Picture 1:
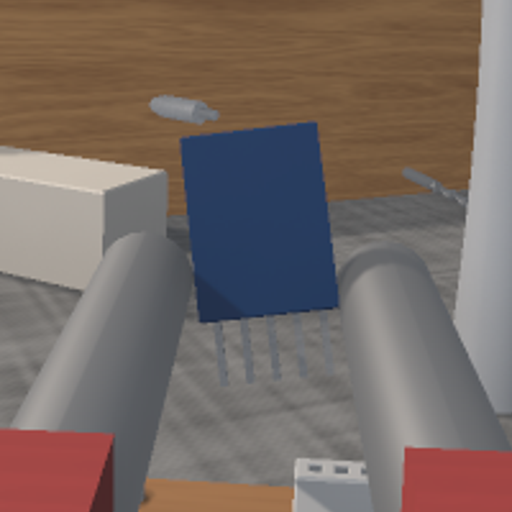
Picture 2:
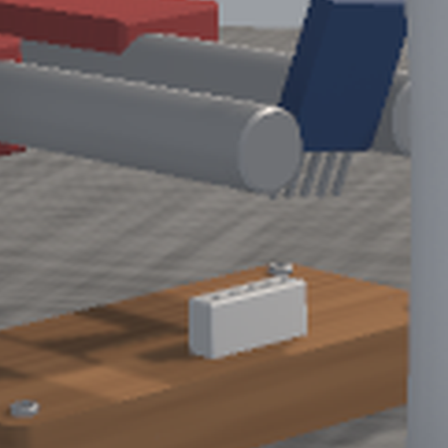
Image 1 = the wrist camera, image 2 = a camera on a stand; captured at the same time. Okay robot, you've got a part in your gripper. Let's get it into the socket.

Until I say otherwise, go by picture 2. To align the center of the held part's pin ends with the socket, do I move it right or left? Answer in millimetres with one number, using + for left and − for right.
9
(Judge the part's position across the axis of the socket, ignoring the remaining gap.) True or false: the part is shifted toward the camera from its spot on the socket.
False
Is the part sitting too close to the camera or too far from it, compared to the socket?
Too far
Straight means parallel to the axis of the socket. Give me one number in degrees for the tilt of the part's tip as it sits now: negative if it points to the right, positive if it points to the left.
+18°
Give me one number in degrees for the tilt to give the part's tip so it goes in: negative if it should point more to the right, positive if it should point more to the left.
-18°
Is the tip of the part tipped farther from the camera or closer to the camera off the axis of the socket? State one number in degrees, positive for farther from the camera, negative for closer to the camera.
6
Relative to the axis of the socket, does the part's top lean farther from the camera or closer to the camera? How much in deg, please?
Closer, 6°
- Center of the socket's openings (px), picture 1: (368, 471)
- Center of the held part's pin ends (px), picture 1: (277, 380)
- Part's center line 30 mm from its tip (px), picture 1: (251, 153)
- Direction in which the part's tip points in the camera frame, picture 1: [0.11, 0.98, -0.15]
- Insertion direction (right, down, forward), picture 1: [-0.03, 0.99, 0.15]
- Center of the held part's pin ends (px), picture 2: (303, 196)
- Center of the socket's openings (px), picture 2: (247, 289)
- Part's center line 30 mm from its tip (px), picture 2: (359, 16)
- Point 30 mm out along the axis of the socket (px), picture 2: (240, 94)
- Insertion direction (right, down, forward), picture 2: [0.04, 0.99, 0.14]
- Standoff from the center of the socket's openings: 12 mm
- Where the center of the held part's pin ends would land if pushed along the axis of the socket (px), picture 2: (306, 273)
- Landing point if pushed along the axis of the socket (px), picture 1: (274, 466)
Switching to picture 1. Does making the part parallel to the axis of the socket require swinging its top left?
No
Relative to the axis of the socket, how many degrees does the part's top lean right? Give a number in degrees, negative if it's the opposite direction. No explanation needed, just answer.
-10
